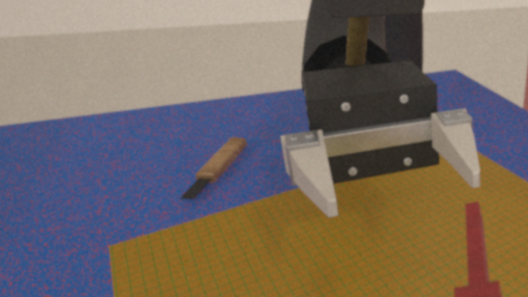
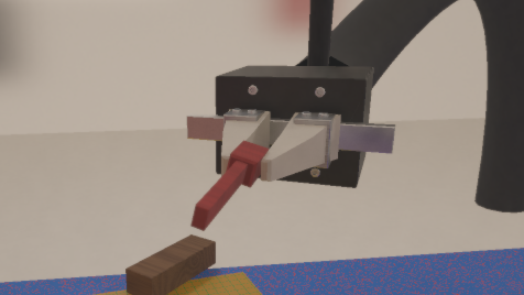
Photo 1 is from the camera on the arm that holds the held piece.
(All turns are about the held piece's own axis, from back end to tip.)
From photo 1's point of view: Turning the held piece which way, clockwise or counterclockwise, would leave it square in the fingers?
Clockwise
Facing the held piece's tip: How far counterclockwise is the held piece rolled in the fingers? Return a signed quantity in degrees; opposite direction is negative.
-14.9
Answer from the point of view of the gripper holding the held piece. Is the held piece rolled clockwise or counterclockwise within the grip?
Counterclockwise
